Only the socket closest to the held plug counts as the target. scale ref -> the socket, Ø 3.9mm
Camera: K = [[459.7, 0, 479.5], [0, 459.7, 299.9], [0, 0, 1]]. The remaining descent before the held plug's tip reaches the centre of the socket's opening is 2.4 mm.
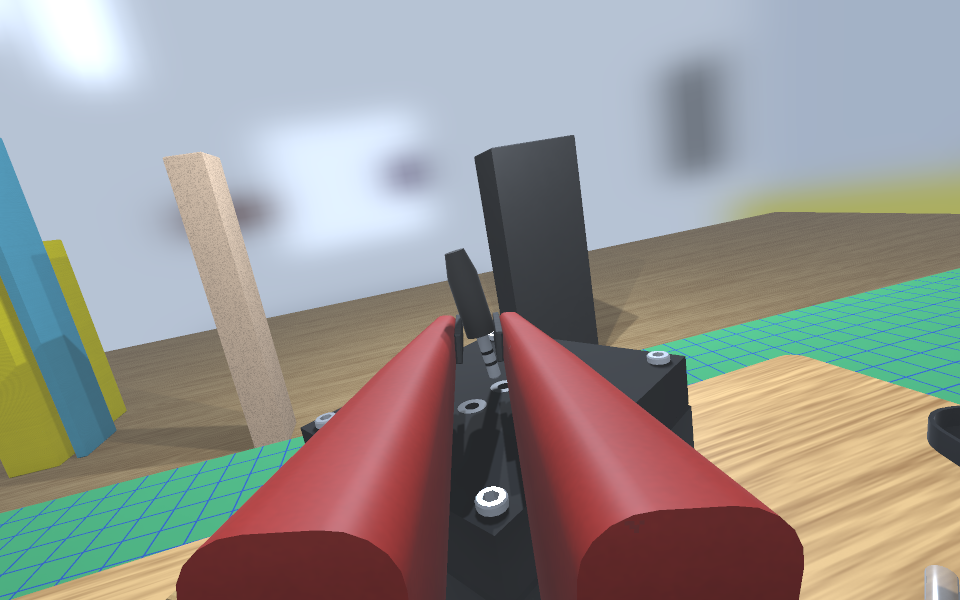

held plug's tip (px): (495,376)
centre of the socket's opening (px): (504,386)
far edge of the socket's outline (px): (503,383)
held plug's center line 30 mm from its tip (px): (463,280)
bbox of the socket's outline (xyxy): [497, 383, 510, 389]
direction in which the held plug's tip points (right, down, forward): [0.30, 0.93, 0.20]
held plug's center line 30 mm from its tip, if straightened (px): (478,277)
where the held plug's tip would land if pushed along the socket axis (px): (497,384)
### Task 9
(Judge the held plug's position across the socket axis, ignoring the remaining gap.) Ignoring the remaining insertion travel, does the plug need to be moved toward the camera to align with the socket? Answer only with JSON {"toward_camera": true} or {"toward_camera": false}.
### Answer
{"toward_camera": true}
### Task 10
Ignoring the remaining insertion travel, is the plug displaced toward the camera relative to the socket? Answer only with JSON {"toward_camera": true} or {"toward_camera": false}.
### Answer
{"toward_camera": false}
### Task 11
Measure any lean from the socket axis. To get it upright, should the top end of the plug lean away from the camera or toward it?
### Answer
toward
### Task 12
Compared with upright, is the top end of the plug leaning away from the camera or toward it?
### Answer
away
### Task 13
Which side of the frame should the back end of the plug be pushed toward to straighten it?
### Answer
Right
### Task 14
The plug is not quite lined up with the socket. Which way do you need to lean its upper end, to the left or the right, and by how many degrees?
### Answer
To the right, 8°
